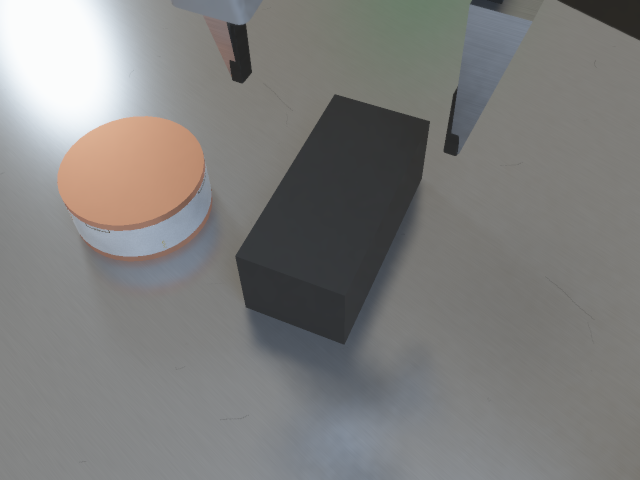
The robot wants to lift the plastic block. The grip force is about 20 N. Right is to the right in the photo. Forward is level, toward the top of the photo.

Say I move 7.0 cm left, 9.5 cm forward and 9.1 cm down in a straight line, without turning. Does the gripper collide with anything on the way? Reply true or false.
true
